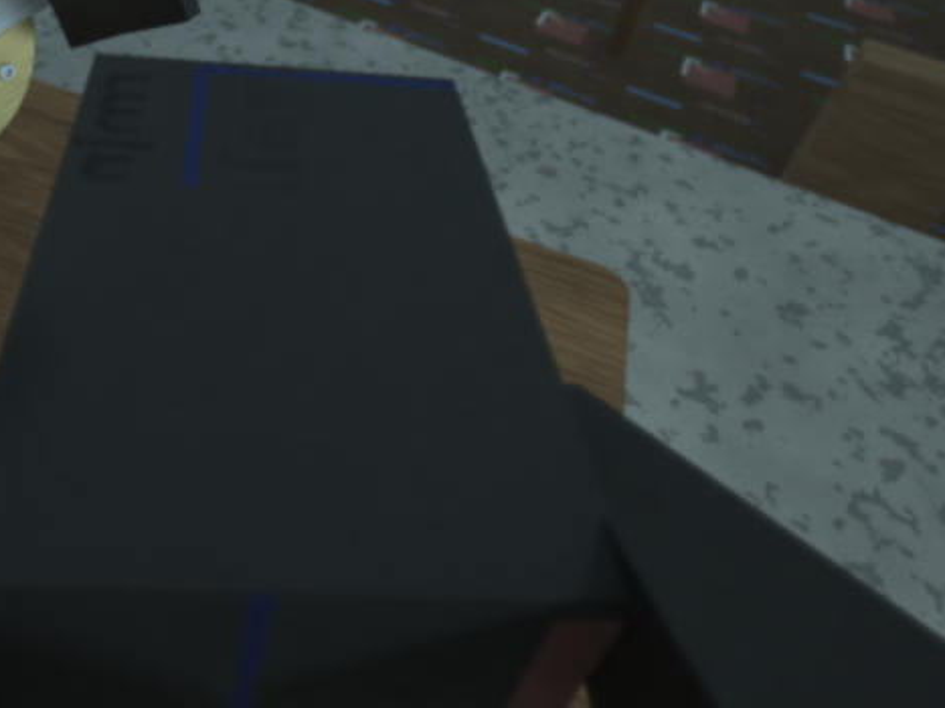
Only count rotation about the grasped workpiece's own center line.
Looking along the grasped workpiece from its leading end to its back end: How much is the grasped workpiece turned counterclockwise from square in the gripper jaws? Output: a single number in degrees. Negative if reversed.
+7
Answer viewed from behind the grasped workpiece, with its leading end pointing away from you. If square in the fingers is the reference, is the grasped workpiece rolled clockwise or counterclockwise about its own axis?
Clockwise
